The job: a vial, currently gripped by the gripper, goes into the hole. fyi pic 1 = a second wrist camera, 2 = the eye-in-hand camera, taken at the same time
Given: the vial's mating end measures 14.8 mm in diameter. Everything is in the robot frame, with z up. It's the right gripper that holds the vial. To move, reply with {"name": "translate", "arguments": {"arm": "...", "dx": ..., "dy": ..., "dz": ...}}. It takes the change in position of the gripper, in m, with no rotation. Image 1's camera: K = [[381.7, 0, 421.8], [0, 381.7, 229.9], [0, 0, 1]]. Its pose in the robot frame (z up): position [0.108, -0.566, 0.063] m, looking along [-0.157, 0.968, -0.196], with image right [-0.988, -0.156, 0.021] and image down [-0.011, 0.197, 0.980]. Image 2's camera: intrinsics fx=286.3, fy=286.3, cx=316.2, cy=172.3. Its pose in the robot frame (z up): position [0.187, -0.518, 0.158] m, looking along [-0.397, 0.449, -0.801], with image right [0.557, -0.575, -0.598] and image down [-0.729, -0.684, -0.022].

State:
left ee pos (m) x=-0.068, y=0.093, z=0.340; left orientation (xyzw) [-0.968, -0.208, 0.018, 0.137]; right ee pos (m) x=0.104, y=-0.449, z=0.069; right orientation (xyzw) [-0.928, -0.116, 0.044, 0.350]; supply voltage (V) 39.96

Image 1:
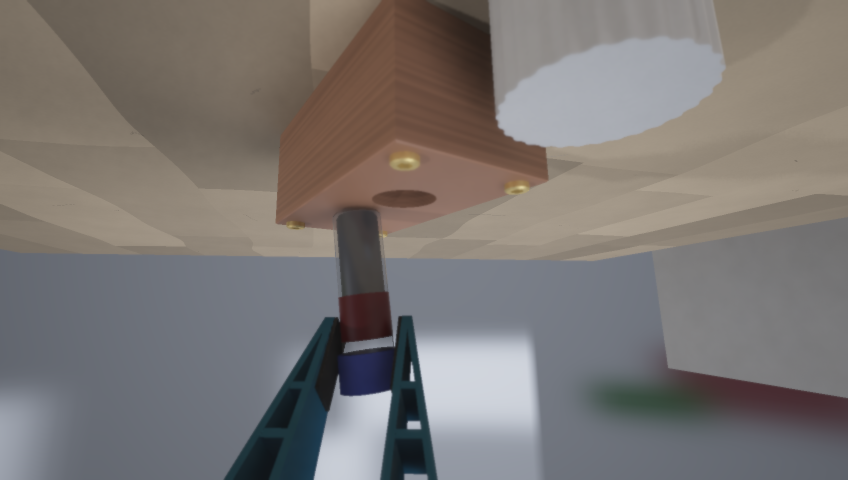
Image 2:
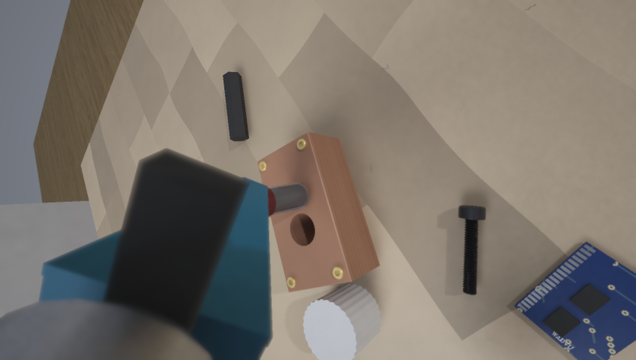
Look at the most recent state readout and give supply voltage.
39.96 V

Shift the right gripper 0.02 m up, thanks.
{"name": "translate", "arguments": {"arm": "right", "dx": 0.000, "dy": 0.000, "dz": 0.020}}
